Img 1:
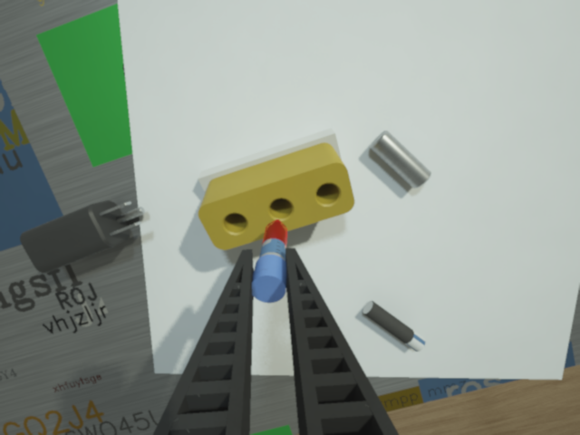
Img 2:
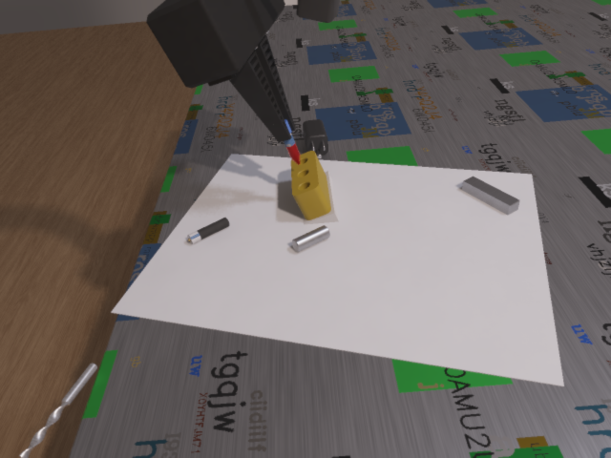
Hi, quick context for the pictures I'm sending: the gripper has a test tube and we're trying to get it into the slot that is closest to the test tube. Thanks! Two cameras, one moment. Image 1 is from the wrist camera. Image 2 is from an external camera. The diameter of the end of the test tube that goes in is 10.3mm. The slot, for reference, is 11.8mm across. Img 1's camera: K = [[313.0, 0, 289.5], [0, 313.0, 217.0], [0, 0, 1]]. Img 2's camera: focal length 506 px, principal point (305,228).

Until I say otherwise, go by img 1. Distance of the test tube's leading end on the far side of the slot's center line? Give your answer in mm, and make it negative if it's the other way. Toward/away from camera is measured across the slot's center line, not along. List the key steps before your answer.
Img 1: tip at (277,221), slot at (281,209)
Img 2: tip at (298,164), slot at (303,173)
Let g be the gap along the axis, d the offset away from img 1's camera, and s the offset to the right in img 1
s ≈ -2.2 mm
In img 1 it looks 5.5 mm out along the axis: 0.47 g + 0.88 d + 0.01 s = 5.5
In img 2 it looks 9.9 mm out along the axis: 0.88 g + 0.2 d - 0.44 s = 9.9
Solving: g = 9.9 mm, d = 1.0 mm
=> 1.0

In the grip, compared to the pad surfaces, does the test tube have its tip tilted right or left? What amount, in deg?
right, 6°

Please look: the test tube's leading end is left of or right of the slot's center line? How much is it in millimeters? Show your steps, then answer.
Tip at (277,221), slot at (281,209)
Gap along the axis ≈ 10.0 mm
Pushed straight in, it lands at (276,211)
Its miss has a component of 4.4 px left
Scale that way ≈ 1.96 px/mm
Offset = 4.4 / 1.96 = 2.2 mm
=> left, 2.2 mm

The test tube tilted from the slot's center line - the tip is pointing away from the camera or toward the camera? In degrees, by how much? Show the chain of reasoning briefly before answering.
If it were straight, the test tube would be seen about 30° from end-on
It's seen about 29° from end-on
Its back end leans 30 - 29 = 1° toward the camera, so its tip points away from the camera
=> away, 1°

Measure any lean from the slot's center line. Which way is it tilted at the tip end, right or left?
right

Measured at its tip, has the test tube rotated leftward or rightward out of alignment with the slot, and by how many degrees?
Rightward, 6°

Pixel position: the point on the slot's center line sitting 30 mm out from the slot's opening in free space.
(284,242)

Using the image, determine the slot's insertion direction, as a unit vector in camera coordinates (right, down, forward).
[-0.08, -0.49, 0.87]

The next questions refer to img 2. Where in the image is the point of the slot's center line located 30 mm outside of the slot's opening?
(291,149)

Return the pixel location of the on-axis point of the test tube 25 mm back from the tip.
(290,143)

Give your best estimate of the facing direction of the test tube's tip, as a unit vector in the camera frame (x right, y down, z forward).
[0.35, 0.79, 0.50]

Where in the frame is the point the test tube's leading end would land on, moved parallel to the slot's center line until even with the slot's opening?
(302,172)

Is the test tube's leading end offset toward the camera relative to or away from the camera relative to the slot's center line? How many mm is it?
away, 2.4 mm

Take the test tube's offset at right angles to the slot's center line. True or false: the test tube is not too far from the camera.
False

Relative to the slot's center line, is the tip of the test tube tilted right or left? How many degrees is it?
left, 4°

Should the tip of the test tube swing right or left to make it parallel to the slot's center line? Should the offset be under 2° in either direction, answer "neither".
right
